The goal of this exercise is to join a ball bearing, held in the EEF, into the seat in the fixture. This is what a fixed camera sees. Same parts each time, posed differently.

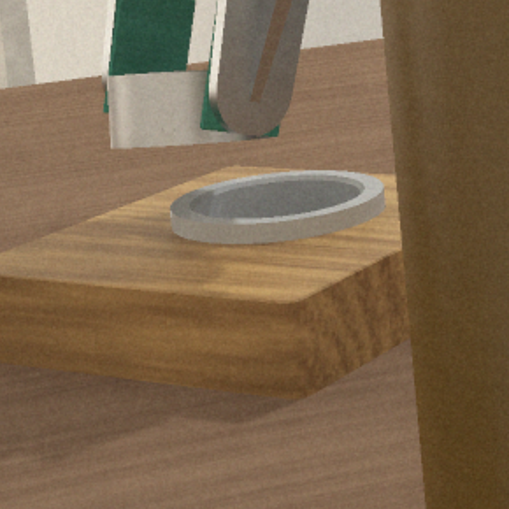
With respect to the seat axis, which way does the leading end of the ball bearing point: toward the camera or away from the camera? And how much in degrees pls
Toward, 10°
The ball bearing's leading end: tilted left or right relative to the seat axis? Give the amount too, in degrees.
Left, 2°
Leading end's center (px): [194, 142]
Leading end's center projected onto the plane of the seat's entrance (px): [201, 202]

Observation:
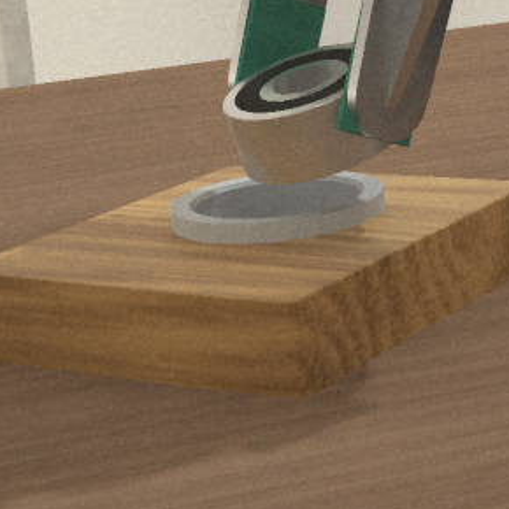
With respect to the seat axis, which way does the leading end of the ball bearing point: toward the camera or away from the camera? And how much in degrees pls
Away, 10°
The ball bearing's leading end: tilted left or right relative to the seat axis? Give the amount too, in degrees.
Right, 13°
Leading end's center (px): [325, 144]
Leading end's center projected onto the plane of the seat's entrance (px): [330, 200]

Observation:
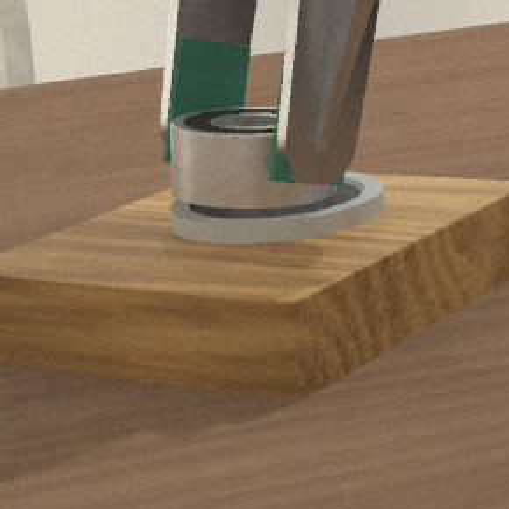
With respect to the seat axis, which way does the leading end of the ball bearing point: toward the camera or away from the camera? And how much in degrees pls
Toward, 1°
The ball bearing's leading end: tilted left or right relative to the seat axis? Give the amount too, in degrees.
Left, 5°
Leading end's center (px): [254, 190]
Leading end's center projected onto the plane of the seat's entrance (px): [255, 198]

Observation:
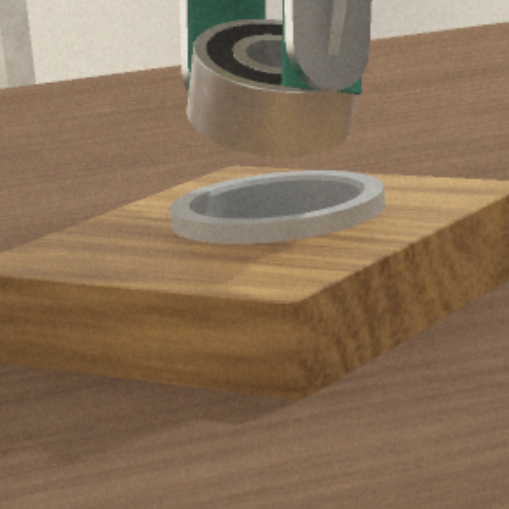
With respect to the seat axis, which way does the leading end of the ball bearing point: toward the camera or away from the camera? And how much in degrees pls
Away, 17°
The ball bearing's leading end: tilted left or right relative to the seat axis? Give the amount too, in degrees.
Left, 11°
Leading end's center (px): [269, 117]
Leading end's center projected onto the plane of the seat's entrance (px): [277, 195]

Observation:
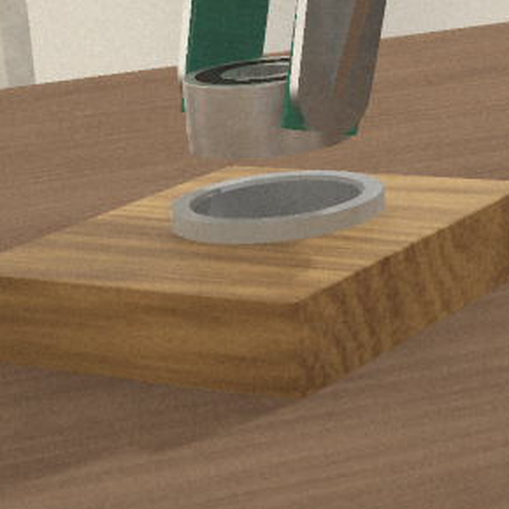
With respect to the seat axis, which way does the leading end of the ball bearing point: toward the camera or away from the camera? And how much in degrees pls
0°
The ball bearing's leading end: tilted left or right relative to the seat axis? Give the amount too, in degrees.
0°
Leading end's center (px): [272, 140]
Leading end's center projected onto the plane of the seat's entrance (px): [277, 195]

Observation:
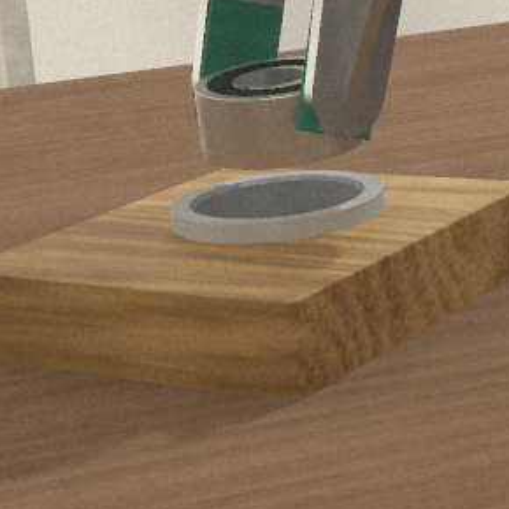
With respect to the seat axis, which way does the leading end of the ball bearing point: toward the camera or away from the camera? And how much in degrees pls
Away, 4°
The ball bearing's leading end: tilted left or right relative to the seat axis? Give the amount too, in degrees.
Right, 2°
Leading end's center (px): [284, 144]
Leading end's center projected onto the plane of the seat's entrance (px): [289, 192]

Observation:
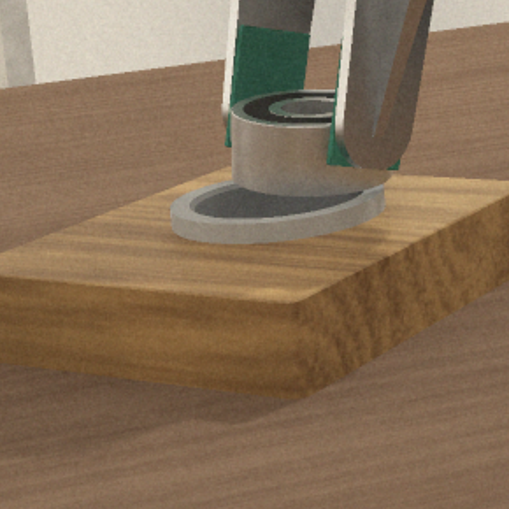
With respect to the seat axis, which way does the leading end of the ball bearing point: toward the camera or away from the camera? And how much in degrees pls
Away, 3°
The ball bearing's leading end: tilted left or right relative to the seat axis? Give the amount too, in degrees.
Left, 4°
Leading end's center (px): [312, 174]
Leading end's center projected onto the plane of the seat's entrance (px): [313, 182]

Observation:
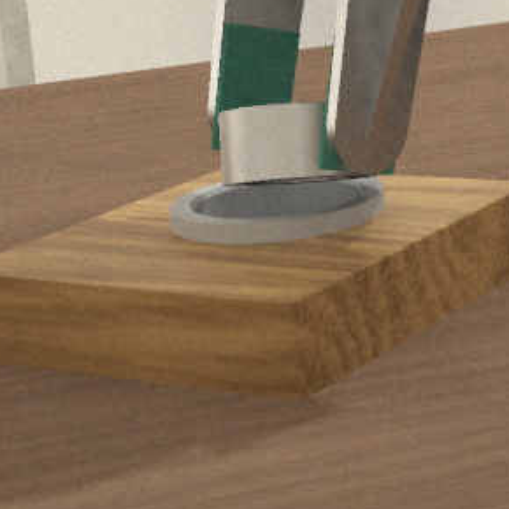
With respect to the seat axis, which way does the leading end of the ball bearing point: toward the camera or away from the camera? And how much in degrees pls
Toward, 15°
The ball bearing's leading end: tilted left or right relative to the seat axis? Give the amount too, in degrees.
Left, 2°
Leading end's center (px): [306, 180]
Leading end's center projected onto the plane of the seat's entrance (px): [308, 201]
